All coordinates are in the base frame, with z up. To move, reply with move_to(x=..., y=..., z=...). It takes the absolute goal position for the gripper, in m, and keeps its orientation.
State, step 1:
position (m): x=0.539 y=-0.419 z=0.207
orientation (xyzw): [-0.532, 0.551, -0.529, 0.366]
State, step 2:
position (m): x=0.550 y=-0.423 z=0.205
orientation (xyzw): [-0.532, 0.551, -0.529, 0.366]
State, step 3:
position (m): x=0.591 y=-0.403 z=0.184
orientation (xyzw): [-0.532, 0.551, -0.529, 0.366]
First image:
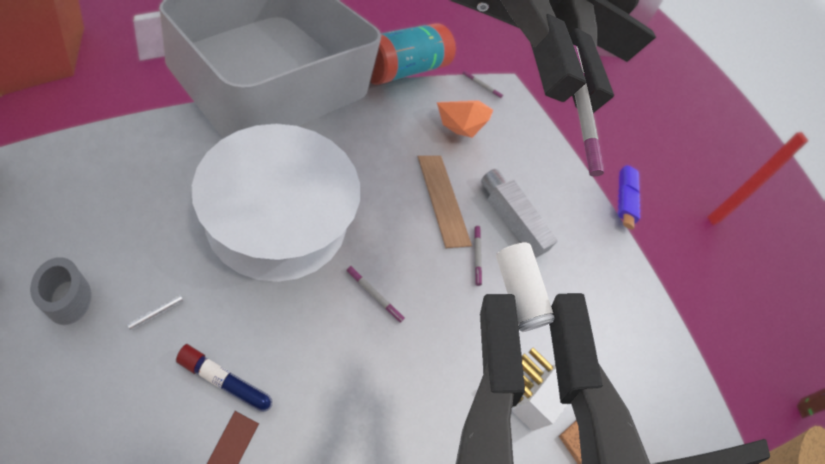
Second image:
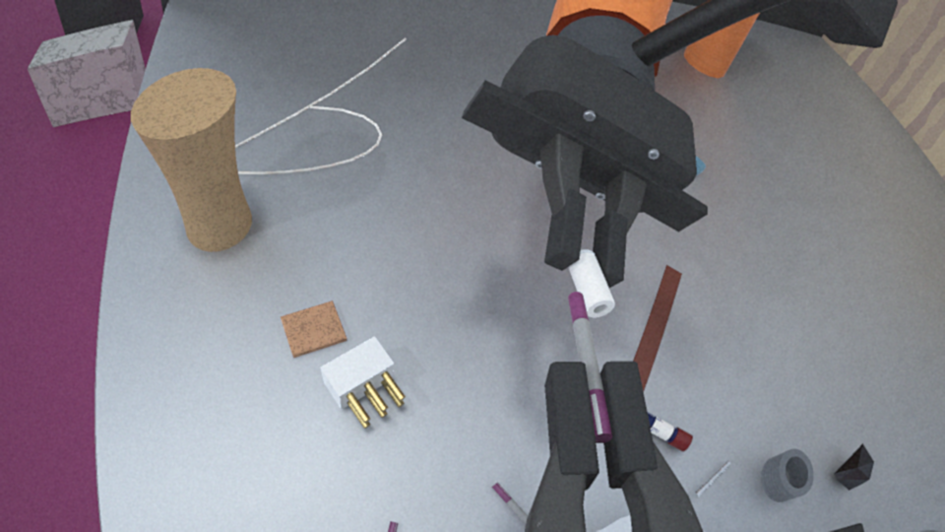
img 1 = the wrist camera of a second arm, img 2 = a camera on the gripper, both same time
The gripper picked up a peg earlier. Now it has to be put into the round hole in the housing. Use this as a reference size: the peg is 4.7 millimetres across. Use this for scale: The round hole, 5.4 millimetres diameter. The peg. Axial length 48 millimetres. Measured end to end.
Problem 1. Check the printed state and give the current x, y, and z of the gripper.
x=0.591 y=-0.403 z=0.184

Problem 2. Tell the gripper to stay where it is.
move_to(x=0.591, y=-0.403, z=0.184)

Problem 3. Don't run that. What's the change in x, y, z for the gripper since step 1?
x=0.052 y=0.016 z=-0.023
